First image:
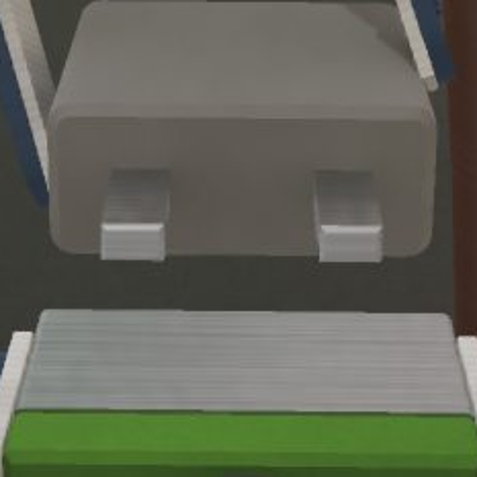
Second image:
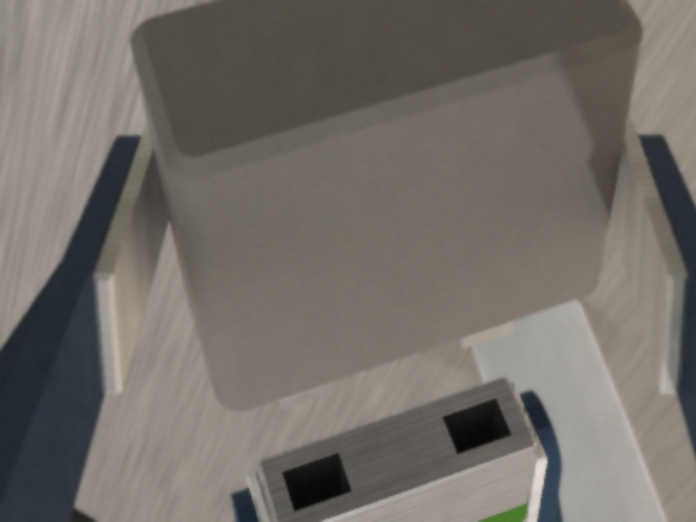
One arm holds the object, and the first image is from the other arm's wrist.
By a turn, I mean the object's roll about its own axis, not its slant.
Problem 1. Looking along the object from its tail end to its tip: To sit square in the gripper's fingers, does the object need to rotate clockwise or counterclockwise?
Clockwise

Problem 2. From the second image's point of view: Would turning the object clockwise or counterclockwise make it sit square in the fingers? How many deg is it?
Clockwise, 20°

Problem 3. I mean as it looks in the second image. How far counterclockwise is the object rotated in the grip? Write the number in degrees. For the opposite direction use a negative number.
+20

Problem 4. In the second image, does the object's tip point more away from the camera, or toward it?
Away
